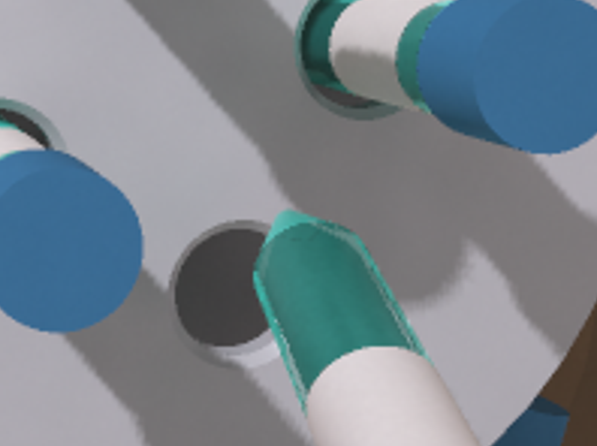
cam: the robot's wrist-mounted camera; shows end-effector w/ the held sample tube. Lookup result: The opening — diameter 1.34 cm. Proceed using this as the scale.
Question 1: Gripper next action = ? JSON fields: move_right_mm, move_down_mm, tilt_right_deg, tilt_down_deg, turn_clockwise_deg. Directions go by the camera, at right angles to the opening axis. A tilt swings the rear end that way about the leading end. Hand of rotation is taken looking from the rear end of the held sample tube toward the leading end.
{"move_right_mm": -1.7, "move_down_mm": 9.2, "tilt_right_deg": 7, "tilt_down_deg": -17, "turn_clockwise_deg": 0}
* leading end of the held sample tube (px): [287, 221]
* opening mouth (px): [241, 294]
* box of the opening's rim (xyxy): [178, 230, 303, 358]
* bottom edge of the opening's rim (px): [240, 358]
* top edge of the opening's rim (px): [242, 230]
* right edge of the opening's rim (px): [303, 292]
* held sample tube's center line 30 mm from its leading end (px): [380, 415]
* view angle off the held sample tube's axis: 32°
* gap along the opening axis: 0.0078 m
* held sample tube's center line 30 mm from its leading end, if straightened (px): [440, 305]
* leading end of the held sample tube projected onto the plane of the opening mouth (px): [258, 206]
